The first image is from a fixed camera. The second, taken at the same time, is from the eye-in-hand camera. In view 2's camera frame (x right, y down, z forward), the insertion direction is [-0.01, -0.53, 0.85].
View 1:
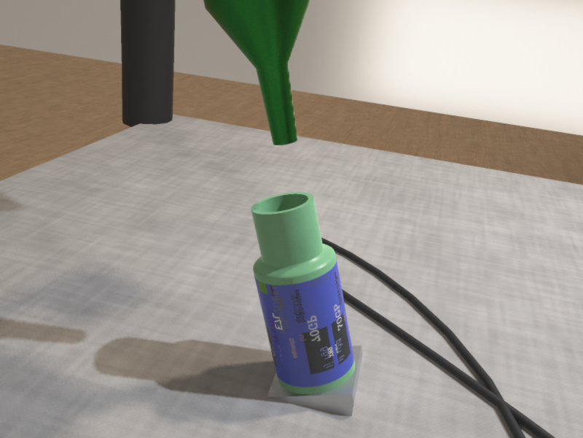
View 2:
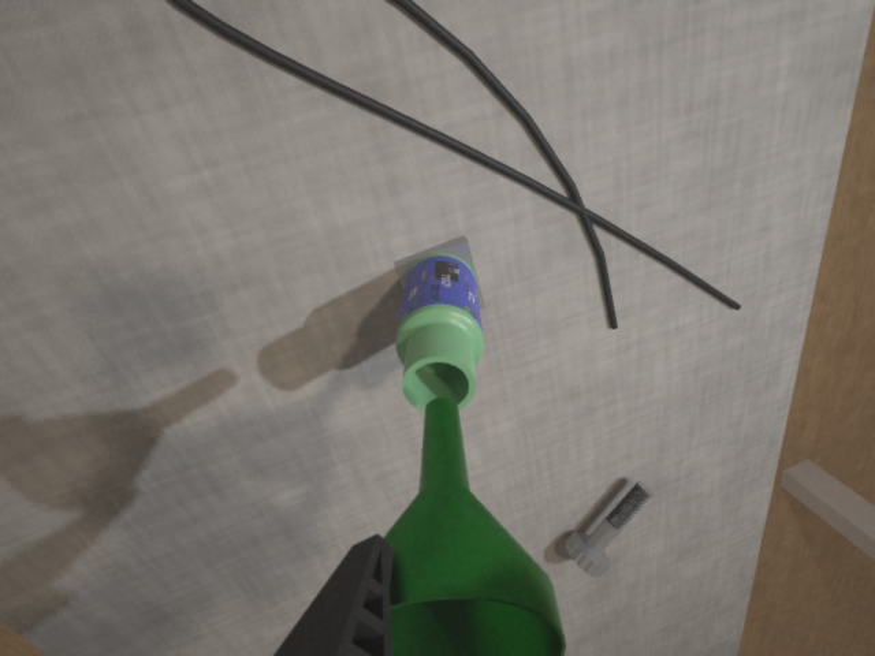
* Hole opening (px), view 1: (282,202)
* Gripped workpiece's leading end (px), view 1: (285,141)
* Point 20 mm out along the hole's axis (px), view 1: (273,159)
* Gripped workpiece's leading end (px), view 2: (441,410)
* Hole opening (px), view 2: (438,386)
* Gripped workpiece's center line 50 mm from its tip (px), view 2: (446,555)
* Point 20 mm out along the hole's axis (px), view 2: (438,422)
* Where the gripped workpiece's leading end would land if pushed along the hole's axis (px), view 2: (442,365)
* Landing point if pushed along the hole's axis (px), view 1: (295,194)
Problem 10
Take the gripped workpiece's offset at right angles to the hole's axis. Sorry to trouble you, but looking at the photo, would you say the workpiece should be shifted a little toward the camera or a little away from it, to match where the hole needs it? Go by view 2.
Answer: away
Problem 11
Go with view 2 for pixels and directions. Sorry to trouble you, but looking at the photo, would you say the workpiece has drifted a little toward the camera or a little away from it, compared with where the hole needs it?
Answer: toward
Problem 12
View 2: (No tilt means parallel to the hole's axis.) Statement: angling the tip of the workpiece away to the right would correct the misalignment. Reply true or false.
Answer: true
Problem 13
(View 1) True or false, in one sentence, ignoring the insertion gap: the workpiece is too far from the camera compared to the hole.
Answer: True, it is too far from the camera.
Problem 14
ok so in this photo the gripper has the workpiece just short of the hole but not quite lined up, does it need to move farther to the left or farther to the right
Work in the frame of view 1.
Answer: farther to the left
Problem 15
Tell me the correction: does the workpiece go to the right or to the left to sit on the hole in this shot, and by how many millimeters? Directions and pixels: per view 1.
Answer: To the left, 6.6 millimeters
